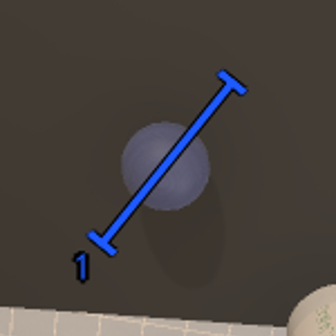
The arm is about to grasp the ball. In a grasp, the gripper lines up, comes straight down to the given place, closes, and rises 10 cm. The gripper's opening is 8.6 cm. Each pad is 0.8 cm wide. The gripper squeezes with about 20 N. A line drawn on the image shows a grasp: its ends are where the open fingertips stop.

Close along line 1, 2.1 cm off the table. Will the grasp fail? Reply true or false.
false
